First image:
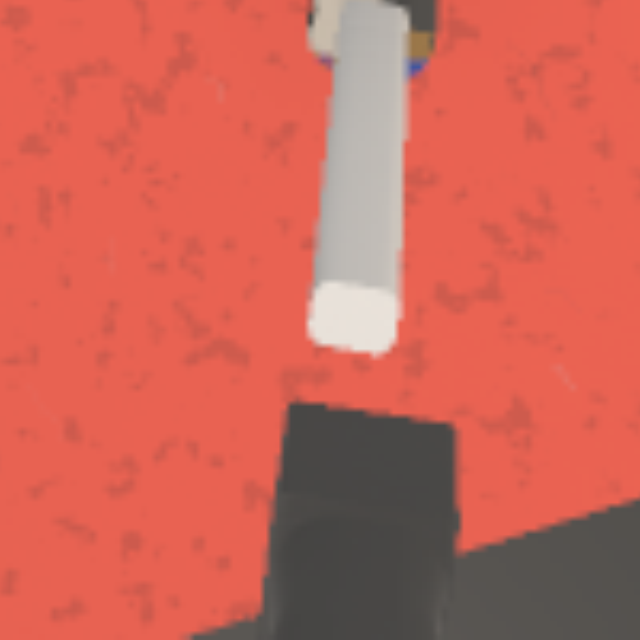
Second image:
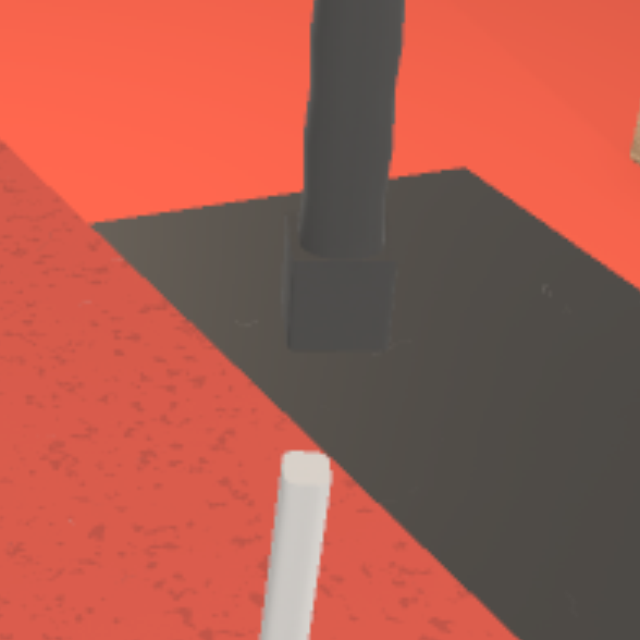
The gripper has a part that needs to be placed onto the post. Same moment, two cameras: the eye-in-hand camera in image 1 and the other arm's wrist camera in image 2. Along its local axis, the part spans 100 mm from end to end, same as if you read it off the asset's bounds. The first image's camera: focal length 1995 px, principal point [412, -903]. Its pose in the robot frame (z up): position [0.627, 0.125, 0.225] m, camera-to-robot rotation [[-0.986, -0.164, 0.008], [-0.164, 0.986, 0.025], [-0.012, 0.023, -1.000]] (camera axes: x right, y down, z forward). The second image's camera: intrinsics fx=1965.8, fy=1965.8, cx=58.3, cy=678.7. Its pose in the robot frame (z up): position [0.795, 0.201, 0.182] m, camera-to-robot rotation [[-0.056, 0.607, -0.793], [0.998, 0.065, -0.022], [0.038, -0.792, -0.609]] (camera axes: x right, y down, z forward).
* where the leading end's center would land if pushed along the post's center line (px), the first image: [370, 332]
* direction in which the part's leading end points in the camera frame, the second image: [0.01, 0.79, 0.61]
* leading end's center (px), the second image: [333, 325]
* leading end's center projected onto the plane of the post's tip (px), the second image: [314, 461]
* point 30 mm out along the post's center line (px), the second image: [343, 197]
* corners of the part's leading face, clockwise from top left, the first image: [288, 396], [458, 421], [437, 569], [267, 543]
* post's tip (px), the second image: [306, 468]
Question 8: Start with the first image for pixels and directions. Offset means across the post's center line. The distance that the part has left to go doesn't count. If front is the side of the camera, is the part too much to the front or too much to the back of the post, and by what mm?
Too much to the back, 1.1 mm.
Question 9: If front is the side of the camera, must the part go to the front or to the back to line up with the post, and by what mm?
To the front, 1.1 mm.
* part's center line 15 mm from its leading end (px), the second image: [344, 183]
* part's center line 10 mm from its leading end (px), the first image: [358, 588]
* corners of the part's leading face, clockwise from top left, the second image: [280, 298], [378, 298], [389, 353], [286, 352]
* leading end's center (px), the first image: [362, 482]
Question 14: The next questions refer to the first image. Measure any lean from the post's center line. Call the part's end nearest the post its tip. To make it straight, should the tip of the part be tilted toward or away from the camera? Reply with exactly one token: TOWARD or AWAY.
TOWARD
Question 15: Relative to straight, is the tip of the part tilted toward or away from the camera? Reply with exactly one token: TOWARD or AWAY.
AWAY
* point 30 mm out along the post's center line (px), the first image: [333, 630]
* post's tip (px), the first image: [353, 317]
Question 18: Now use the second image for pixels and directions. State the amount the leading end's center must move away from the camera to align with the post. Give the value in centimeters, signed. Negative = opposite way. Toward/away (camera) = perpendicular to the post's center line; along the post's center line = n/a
-0.15
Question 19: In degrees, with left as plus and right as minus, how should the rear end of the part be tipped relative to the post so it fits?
-3°
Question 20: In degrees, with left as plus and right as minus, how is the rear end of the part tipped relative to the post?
+3°
